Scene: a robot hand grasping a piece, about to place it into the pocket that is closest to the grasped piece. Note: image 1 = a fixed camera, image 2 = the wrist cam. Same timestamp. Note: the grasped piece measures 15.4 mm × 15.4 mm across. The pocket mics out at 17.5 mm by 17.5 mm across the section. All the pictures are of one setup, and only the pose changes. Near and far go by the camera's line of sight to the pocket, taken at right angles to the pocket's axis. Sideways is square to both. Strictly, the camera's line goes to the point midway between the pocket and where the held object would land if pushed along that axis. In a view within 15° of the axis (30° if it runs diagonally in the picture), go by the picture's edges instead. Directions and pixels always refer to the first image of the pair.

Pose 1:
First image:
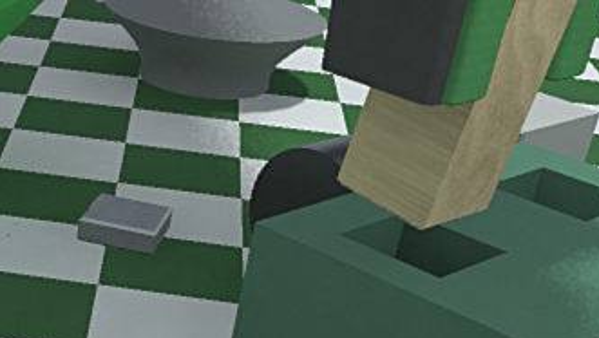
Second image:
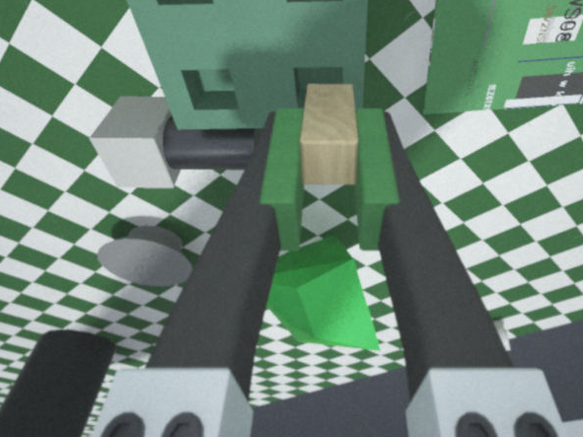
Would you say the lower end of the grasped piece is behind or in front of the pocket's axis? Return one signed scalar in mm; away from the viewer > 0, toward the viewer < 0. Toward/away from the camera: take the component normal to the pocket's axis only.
-2.8
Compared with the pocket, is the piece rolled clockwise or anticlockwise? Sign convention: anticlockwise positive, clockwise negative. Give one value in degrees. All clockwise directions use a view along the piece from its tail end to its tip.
-1
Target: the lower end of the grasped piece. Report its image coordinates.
[410, 198]

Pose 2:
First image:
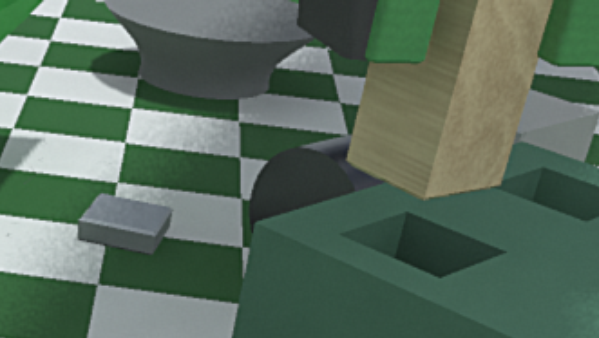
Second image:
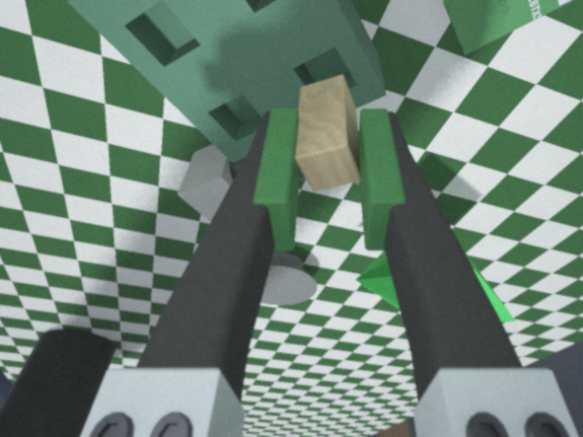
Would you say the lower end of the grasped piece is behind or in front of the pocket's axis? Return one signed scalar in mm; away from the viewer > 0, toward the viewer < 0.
1.8
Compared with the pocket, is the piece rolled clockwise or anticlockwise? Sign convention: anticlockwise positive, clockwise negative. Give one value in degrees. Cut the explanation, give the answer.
-10
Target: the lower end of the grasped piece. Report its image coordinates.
[421, 176]

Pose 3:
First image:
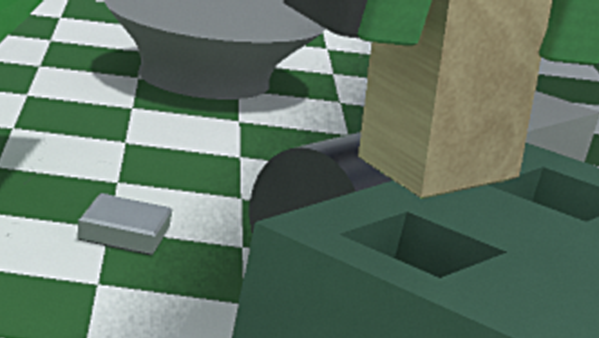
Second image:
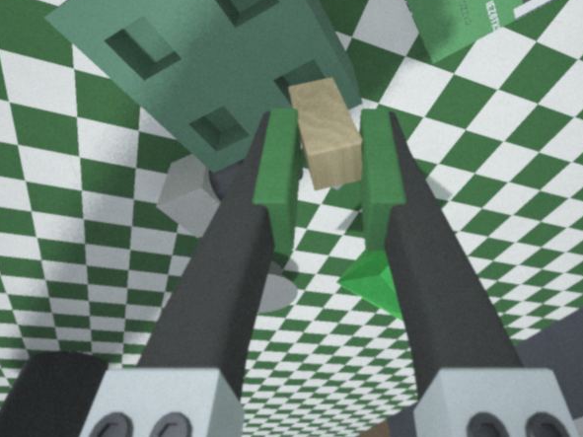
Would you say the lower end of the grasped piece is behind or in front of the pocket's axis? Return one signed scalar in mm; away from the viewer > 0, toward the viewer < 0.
-3.4
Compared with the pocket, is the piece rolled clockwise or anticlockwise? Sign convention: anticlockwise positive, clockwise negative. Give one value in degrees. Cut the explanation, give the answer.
-21
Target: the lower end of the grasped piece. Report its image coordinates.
[436, 170]

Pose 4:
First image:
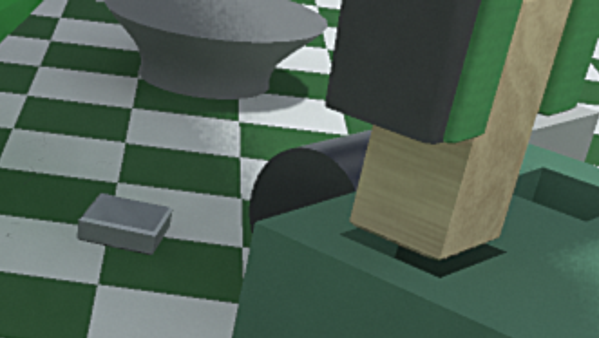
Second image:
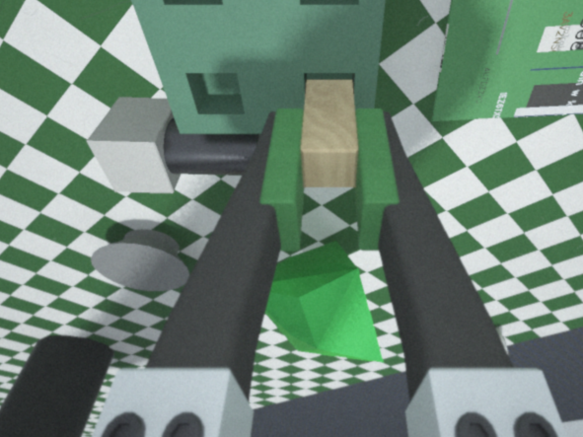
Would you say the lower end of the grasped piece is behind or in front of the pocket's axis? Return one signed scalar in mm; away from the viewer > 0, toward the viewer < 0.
0.1
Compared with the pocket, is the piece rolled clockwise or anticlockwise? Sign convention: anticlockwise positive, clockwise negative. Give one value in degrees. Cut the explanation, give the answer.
0
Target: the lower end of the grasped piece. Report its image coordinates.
[423, 233]

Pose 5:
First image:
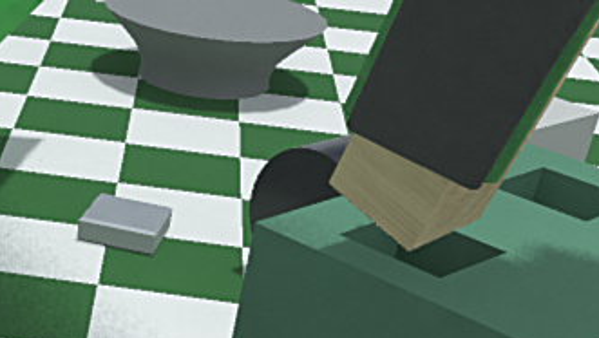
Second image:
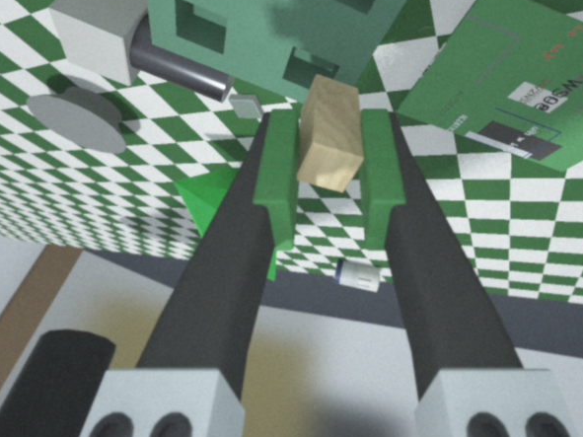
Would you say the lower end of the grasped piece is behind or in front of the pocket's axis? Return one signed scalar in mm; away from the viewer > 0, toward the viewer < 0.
-8.3
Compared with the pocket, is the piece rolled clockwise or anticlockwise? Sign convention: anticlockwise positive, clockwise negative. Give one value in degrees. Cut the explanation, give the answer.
-1
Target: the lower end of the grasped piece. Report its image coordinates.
[402, 204]

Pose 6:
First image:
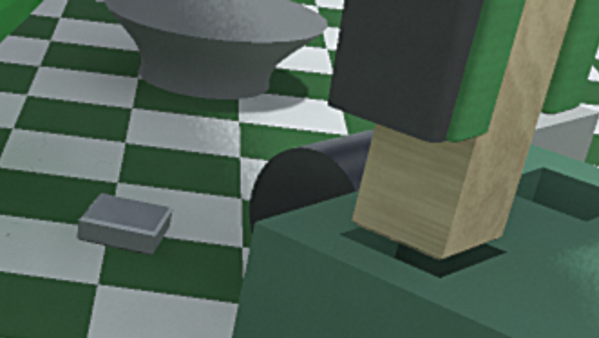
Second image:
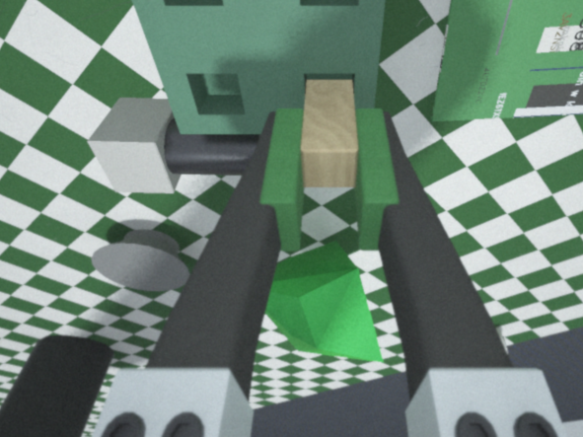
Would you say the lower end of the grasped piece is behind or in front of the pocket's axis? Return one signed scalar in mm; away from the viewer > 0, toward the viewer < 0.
0.0
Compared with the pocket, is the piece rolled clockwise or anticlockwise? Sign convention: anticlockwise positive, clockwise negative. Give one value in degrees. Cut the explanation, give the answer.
0
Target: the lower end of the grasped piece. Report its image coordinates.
[425, 232]
